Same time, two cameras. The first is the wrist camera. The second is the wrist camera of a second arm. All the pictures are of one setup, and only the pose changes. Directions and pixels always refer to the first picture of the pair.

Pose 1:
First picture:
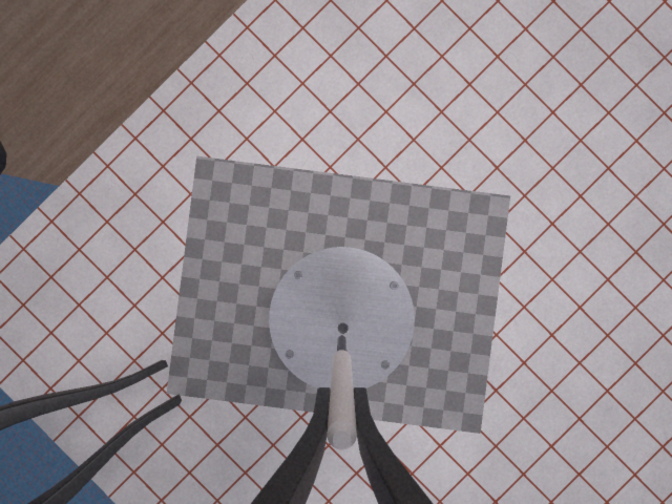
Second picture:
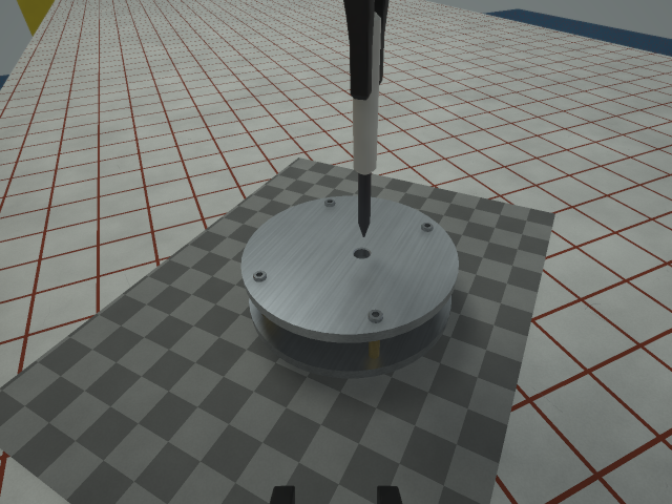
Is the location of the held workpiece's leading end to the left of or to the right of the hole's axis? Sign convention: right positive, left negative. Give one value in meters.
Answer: -0.0007
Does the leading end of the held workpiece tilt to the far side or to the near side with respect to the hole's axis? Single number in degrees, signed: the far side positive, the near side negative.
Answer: 0
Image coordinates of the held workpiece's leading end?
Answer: x=341, y=335
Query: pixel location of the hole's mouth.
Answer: x=342, y=328

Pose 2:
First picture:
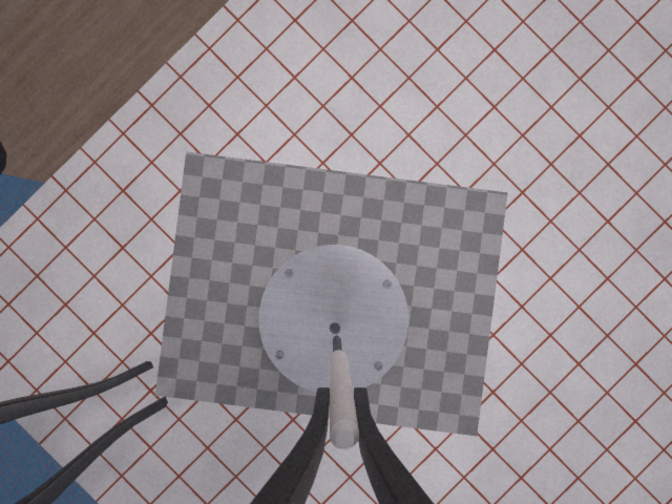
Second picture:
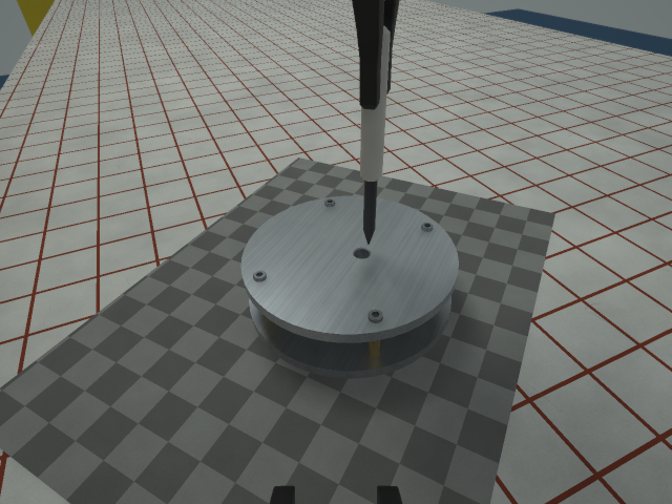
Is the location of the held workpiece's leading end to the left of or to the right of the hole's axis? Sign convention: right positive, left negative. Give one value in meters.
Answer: 0.0015
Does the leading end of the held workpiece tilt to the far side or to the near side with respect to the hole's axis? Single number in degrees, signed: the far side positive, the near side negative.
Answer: 0
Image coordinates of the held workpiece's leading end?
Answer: x=336, y=335
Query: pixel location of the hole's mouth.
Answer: x=334, y=328

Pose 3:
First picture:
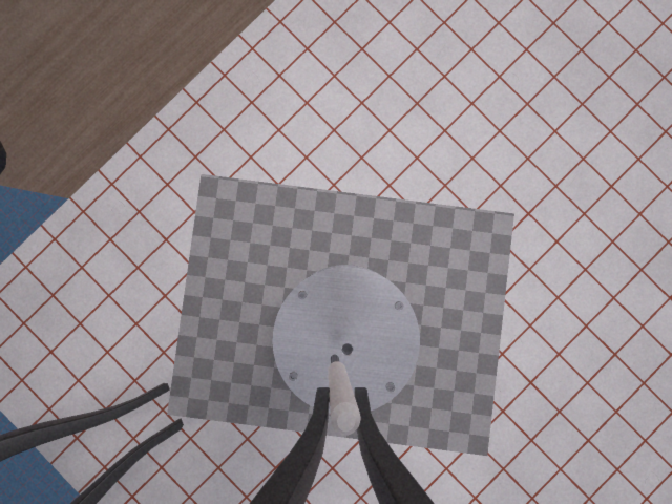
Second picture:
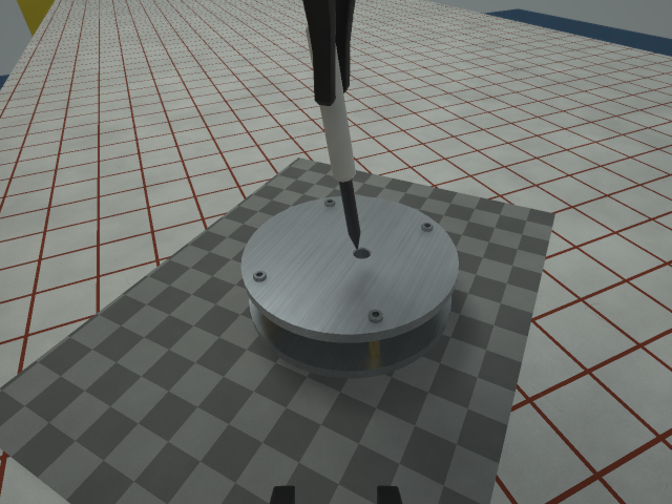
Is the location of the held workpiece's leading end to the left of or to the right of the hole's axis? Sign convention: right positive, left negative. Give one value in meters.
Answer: -0.0094
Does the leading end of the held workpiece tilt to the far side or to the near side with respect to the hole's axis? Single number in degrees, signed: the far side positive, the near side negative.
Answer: 10
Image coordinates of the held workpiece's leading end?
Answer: x=334, y=356
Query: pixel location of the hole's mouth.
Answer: x=347, y=349

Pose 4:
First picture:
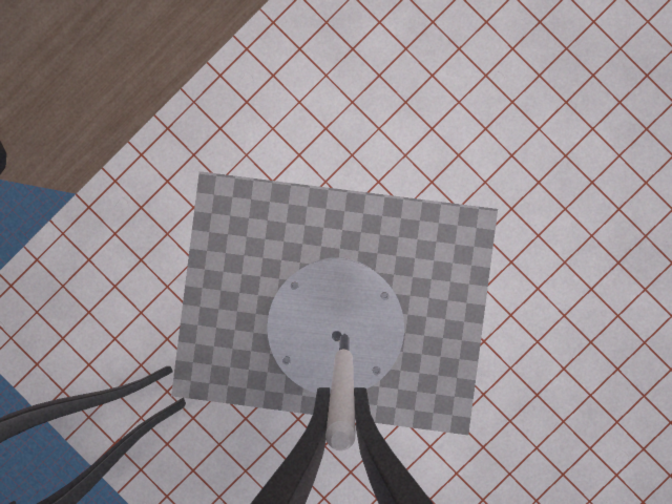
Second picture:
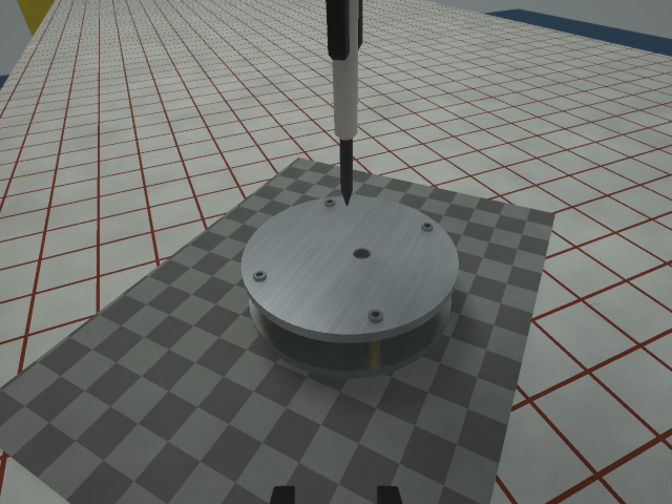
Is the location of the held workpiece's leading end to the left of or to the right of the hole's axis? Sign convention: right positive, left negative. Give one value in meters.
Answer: 0.0059
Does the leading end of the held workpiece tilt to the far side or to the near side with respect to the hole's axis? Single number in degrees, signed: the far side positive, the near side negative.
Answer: -1
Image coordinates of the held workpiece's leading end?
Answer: x=344, y=333
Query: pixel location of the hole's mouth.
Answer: x=336, y=336

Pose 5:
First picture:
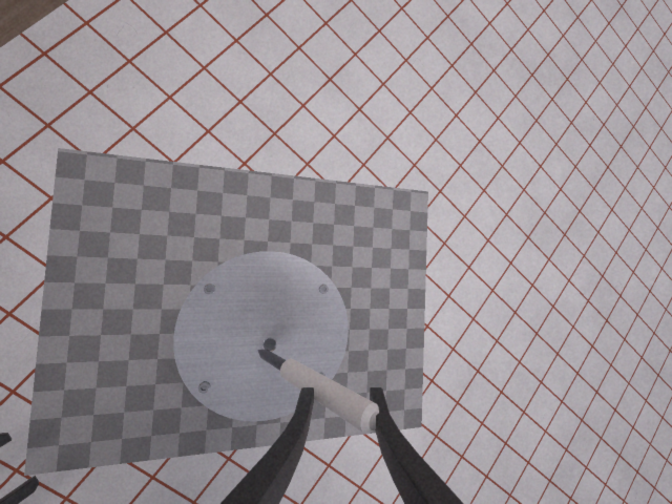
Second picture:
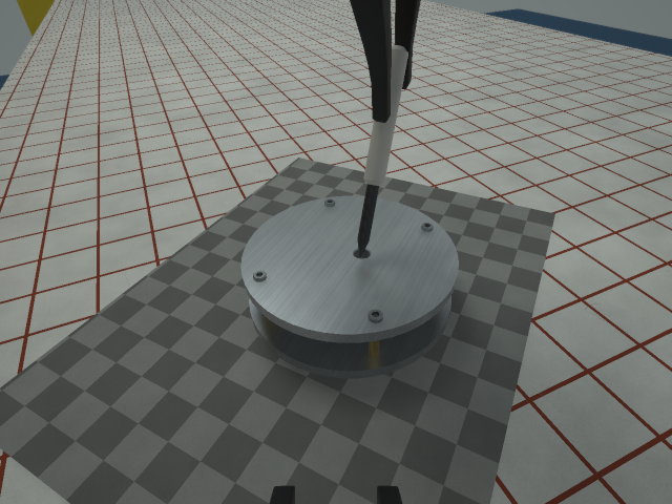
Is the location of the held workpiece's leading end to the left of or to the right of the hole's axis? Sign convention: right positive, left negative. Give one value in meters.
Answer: -0.0063
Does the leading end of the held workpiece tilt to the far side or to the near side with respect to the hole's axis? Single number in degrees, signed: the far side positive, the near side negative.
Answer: 6
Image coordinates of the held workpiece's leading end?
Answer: x=258, y=350
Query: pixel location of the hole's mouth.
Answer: x=269, y=344
